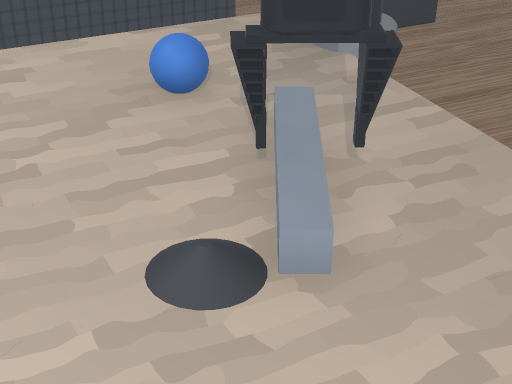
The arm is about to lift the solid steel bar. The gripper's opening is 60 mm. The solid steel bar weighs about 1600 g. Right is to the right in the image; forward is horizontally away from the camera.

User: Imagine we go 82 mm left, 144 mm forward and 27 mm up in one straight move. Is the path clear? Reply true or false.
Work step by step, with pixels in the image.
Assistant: Path of the gripper's tip: (309, 144) to (201, 35)
Height above the table: 34 mm to 61 mm
Nothing is in the way.
Answer: true
